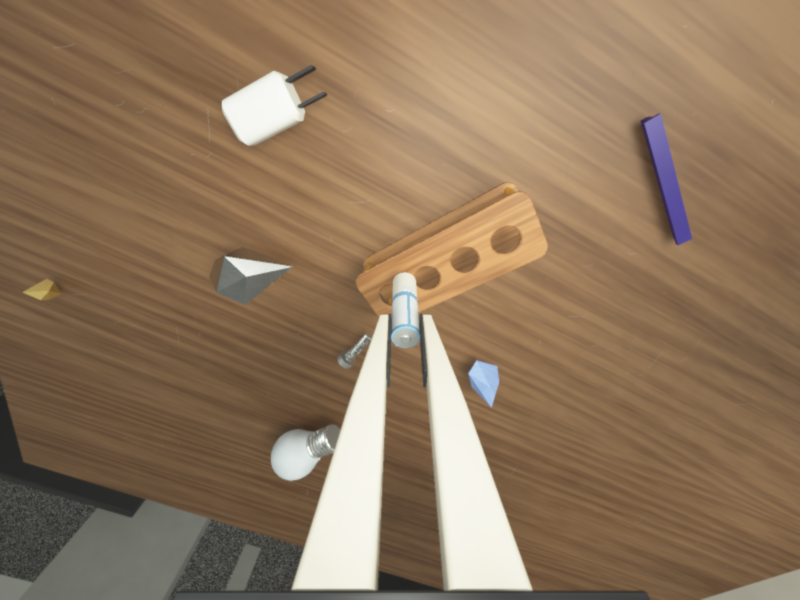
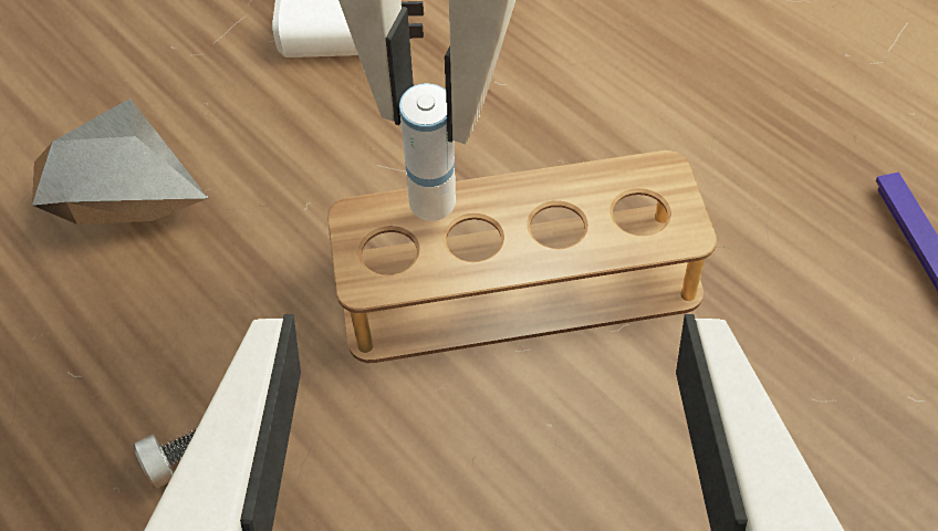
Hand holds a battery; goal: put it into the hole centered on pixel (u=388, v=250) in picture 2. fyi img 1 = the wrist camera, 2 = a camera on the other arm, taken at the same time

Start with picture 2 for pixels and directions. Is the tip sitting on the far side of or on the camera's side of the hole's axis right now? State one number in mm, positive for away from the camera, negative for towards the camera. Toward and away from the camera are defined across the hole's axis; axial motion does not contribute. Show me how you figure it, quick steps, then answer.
Picture 2: tip at (432, 201), hole at (388, 250)
Picture 1: tip at (404, 282), hole at (392, 296)
Let g be the gap along the axis, d the offset away from picture 2's camera, and s the offset to the right in picture 2
s ≈ 15.1 mm
In picture 2 it looks 12.8 mm out along the axis: 0.6 g + 0.8 d - 0.03 s = 12.8
In picture 1 it looks -9.9 mm out along the axis: 0.5 g - 0.67 d - 0.55 s = -9.9
Solving: g = 9.5 mm, d = 9.5 mm
Answer: 9.5

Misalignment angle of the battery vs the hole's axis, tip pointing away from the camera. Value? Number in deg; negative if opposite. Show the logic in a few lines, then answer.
If it were straight, the battery would be seen about 39° from end-on
It's seen about 31° from end-on
Its rear end leans 39 - 31 = 8° towards the camera, so its tip points away from the camera
Answer: 8

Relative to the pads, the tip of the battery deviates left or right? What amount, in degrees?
0 degrees

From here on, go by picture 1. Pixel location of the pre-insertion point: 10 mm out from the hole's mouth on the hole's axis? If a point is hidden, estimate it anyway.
(390, 303)

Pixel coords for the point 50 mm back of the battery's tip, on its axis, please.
(405, 338)

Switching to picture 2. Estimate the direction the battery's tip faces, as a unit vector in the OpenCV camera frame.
[0.00, 0.47, 0.88]

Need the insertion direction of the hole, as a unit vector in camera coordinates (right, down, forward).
[0.03, 0.58, 0.81]

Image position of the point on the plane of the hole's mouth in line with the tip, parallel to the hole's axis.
(434, 220)

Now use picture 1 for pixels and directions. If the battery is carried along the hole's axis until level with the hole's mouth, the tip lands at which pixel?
(405, 275)

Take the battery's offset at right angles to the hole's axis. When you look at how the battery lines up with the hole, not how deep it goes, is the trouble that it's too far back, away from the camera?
No

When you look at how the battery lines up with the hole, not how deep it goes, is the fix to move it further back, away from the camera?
Yes

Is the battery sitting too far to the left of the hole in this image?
No
